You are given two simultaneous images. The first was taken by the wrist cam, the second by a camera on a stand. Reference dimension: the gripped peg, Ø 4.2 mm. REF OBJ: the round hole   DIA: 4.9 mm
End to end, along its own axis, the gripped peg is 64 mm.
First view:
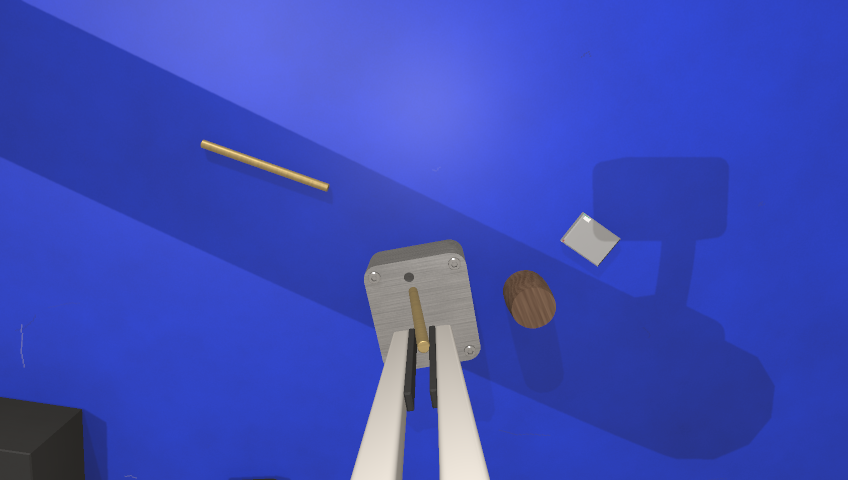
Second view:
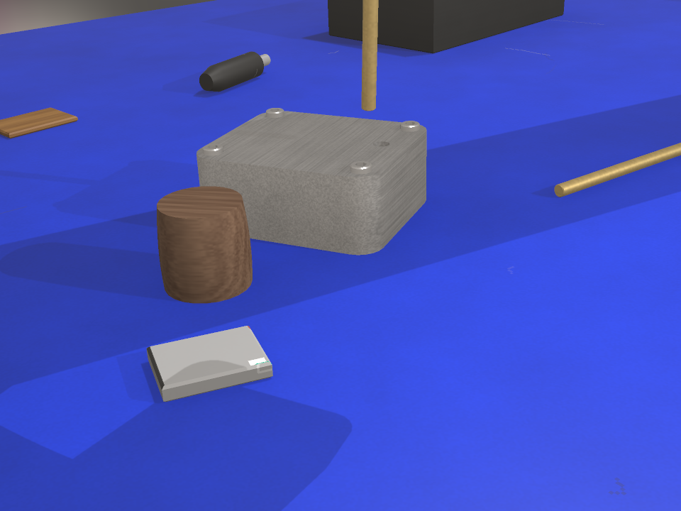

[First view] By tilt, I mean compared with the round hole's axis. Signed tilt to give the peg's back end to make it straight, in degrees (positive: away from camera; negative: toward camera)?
+6.4°

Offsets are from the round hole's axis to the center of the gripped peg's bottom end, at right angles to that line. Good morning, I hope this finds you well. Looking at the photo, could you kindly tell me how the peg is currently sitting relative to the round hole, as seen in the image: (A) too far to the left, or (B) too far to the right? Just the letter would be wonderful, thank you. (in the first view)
B

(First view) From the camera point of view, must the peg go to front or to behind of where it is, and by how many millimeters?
To front, 2 mm

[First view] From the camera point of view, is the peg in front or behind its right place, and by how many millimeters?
Behind, 2 mm

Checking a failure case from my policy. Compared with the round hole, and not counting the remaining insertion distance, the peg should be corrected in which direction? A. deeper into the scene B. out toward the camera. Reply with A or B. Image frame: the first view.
B

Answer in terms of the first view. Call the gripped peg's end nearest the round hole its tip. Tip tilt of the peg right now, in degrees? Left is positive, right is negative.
+4.4°
